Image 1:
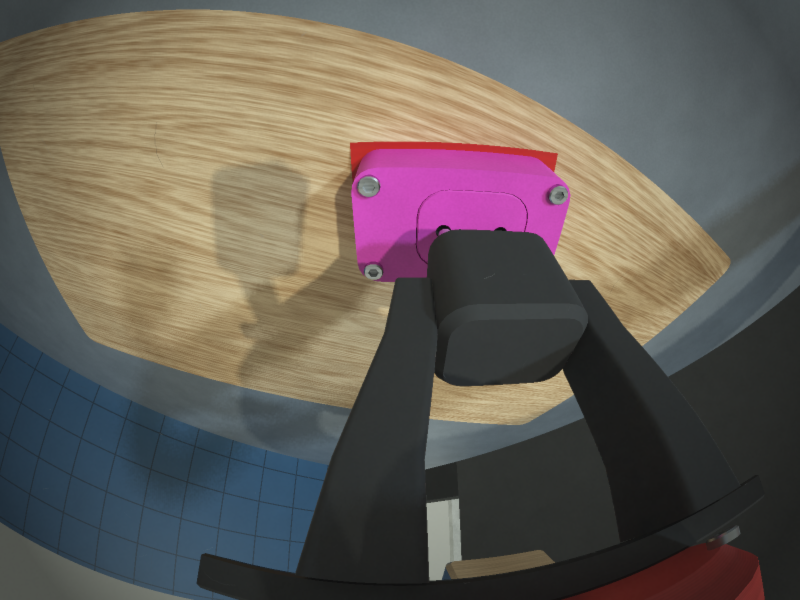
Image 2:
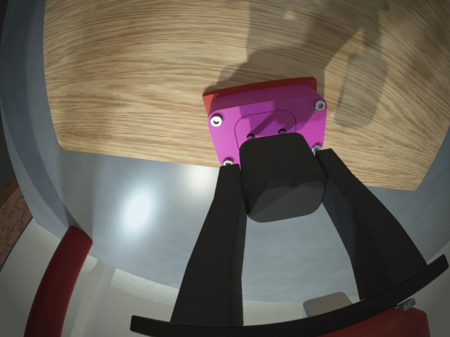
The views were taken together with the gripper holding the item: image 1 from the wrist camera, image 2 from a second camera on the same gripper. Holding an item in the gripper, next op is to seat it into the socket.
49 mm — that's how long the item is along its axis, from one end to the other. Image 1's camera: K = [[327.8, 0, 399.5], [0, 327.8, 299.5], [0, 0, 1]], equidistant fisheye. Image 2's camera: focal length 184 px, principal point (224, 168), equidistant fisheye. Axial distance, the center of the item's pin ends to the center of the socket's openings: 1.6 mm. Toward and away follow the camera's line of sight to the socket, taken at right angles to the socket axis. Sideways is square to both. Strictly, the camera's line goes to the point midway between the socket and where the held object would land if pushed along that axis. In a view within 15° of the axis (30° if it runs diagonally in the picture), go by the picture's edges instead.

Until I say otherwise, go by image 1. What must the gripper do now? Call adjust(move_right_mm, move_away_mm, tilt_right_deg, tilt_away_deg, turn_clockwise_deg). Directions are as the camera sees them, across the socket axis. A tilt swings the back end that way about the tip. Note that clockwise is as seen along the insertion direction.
adjust(-0.3, -0.1, 0, 0, 0)

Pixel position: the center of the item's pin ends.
(474, 234)

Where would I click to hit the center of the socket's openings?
(472, 232)

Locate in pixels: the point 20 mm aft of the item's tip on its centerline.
(487, 272)

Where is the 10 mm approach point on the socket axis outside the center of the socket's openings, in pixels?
(478, 249)

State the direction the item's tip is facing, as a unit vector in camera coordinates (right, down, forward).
[0.00, -0.67, 0.74]

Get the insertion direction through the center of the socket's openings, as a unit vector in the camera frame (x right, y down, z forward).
[0.00, -0.66, 0.75]

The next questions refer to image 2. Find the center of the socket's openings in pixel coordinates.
(266, 134)

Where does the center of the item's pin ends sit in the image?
(266, 136)

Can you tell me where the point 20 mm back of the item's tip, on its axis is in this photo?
(273, 157)

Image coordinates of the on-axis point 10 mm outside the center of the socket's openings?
(270, 144)

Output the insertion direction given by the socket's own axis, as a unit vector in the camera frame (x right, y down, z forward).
[0.00, -0.67, 0.74]

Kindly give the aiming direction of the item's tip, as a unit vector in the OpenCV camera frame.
[0.00, -0.67, 0.74]

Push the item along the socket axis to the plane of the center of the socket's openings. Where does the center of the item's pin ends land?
(266, 134)

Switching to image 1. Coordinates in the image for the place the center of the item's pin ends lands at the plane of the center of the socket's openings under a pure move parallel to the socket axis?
(473, 232)

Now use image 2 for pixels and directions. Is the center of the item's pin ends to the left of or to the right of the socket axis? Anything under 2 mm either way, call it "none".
none
